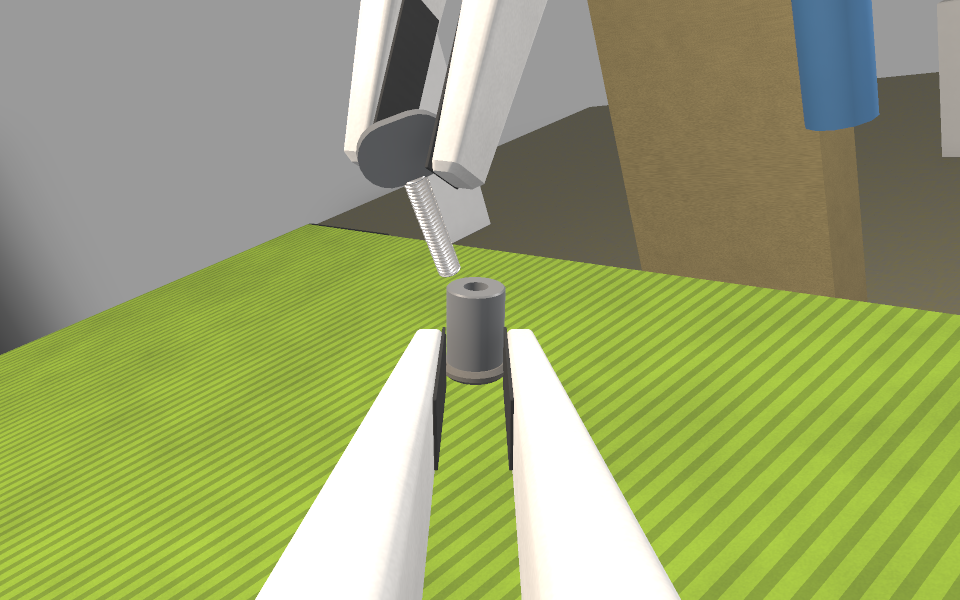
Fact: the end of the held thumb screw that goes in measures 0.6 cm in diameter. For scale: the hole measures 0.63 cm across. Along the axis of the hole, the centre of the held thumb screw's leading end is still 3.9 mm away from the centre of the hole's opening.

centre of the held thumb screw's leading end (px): (449, 270)
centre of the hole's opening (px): (476, 286)
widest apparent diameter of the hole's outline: 25 px
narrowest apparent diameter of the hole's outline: 9 px
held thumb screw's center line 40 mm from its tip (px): (395, 128)
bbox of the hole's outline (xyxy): [463, 282, 488, 290]
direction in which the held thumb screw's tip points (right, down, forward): [0.27, 0.76, 0.59]
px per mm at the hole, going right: 3.9
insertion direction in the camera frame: [-0.01, 0.93, 0.37]
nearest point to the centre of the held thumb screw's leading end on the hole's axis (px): (476, 272)
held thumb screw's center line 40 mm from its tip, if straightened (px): (449, 107)
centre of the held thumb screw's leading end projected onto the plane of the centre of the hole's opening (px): (449, 284)
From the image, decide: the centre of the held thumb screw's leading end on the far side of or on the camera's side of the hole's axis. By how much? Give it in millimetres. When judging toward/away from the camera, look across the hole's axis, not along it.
far side, 1 mm
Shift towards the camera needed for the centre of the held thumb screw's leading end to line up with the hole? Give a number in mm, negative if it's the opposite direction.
+1
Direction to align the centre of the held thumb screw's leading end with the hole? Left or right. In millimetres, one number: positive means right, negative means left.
+7
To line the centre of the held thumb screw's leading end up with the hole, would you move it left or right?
right
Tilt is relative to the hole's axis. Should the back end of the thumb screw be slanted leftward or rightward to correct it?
It should be slanted rightward.
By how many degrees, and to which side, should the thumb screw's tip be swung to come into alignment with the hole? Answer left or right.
17 degrees, left
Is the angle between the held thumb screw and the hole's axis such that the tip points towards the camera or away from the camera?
away
